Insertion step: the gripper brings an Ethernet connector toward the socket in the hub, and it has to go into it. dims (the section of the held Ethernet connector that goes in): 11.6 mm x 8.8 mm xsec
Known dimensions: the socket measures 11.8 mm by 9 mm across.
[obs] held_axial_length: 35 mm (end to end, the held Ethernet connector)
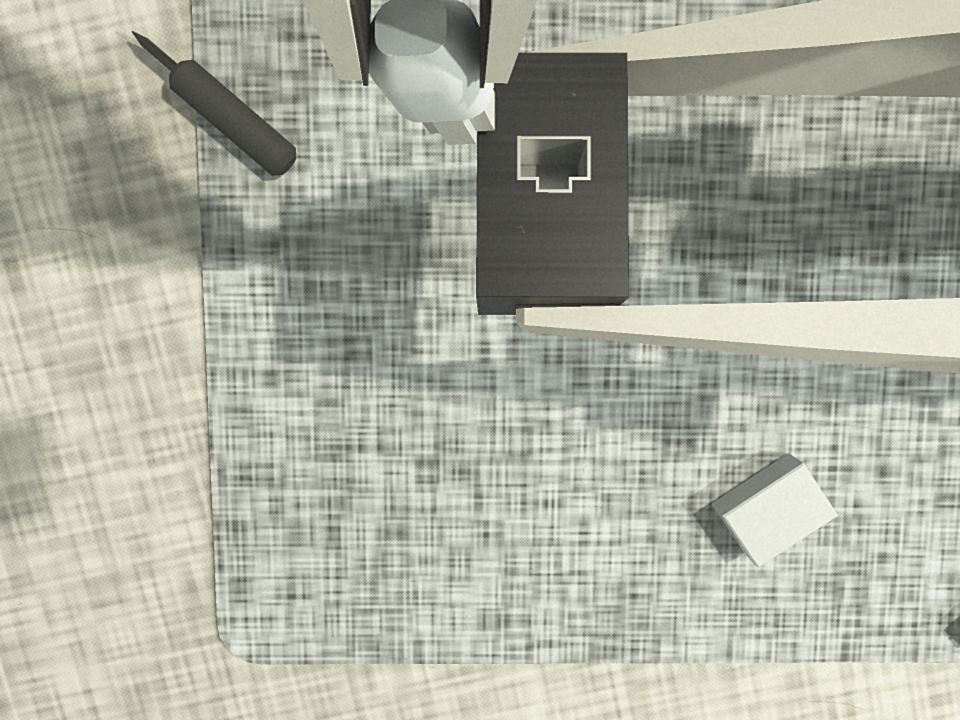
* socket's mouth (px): (554, 158)
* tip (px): (462, 114)
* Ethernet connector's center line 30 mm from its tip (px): (419, 42)
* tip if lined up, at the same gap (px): (554, 156)
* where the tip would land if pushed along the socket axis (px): (462, 116)
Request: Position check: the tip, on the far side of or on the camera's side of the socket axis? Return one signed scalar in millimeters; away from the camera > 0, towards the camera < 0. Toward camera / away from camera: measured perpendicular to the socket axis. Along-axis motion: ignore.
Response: 6.6
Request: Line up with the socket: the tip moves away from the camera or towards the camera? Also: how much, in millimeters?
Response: towards, 6.6 mm
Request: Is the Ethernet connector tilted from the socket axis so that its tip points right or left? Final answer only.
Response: right
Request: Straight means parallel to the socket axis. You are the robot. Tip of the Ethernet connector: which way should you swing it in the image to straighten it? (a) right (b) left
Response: b
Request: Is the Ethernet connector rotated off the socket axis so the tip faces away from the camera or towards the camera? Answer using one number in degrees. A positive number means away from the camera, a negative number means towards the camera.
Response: 1
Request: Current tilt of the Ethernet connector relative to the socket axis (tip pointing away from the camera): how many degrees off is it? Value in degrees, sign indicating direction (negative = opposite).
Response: 1
